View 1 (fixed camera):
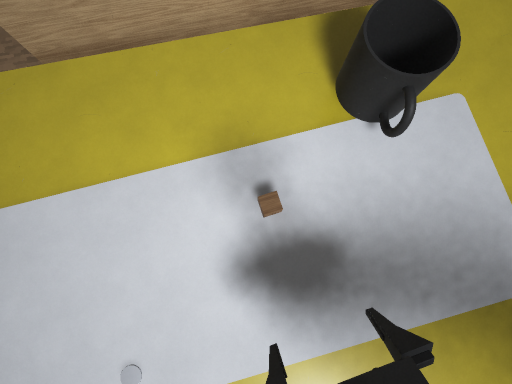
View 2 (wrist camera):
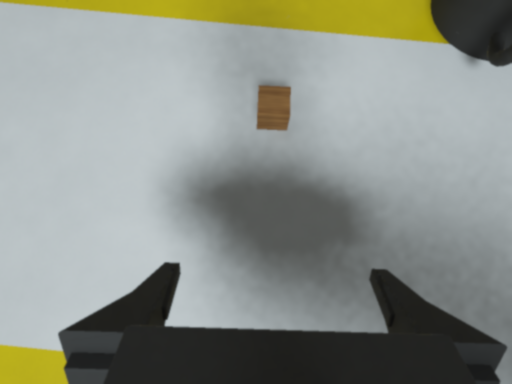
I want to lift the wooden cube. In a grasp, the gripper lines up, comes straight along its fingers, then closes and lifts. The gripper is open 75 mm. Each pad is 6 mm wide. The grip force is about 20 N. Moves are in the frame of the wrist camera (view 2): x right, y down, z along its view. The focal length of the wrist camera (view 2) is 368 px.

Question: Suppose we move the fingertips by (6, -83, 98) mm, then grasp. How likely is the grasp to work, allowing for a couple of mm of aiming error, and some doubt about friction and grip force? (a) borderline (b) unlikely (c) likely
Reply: a

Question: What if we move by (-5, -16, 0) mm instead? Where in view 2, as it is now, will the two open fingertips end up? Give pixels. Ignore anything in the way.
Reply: (167, 227) and (356, 234)

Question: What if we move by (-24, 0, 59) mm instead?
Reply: (158, 245) and (294, 250)

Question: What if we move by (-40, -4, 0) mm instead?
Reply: (80, 258) and (270, 264)

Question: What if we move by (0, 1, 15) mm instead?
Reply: (187, 263) and (359, 268)

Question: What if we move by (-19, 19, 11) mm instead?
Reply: (141, 306) and (317, 311)
